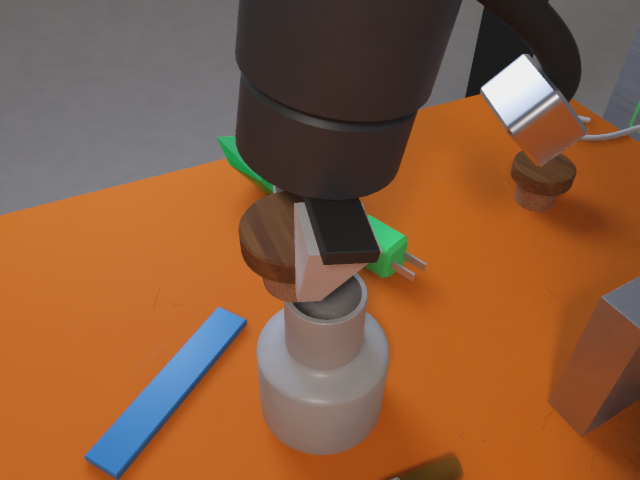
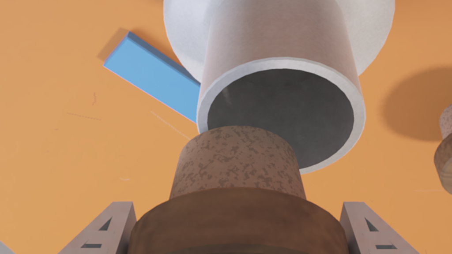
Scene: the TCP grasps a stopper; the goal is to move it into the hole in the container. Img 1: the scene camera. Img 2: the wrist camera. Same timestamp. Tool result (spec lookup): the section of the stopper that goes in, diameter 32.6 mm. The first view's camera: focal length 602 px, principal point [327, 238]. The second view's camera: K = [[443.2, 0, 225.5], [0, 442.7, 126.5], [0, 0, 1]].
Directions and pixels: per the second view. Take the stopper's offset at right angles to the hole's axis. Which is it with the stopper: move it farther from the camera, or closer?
Move it closer to the camera, 12 mm.

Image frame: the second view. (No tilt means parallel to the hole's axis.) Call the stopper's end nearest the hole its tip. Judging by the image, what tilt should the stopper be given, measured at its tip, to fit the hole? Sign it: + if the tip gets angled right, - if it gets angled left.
3°

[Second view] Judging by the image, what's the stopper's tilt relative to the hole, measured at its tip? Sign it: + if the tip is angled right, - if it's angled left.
-3°

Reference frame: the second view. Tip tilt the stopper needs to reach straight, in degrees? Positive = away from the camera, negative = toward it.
+2°

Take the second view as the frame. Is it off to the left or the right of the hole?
left
